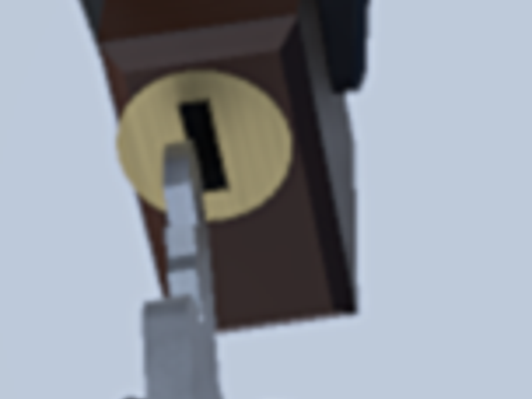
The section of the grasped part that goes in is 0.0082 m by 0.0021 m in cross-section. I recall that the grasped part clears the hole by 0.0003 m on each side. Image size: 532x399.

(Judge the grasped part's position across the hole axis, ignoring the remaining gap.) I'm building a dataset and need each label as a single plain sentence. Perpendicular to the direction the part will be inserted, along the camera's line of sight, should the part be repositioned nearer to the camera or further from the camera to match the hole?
It should be repositioned further from the camera.
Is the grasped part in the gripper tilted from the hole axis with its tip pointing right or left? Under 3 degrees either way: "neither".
Left
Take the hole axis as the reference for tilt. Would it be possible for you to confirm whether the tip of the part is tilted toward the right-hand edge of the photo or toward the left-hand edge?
It is tilted toward the left-hand edge.
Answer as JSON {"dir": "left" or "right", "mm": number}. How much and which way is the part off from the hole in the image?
{"dir": "left", "mm": 1.7}
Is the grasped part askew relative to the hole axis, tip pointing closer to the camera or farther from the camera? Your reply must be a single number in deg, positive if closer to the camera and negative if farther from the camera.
6.8
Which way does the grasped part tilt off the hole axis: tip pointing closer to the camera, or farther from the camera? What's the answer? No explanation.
Closer
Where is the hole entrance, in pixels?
(203, 146)
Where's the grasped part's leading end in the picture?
(181, 153)
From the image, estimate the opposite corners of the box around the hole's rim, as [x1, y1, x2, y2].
[176, 98, 230, 194]
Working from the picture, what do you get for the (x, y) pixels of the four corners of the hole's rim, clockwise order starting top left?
(176, 102), (209, 98), (230, 189), (198, 194)
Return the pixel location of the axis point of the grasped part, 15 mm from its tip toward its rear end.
(190, 280)
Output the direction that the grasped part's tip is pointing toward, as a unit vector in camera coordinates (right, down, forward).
[-0.14, -0.66, 0.74]
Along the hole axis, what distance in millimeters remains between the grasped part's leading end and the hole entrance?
4.2 mm
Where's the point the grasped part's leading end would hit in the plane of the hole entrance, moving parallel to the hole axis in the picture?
(184, 126)
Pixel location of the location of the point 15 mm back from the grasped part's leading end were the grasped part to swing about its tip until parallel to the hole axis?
(170, 260)
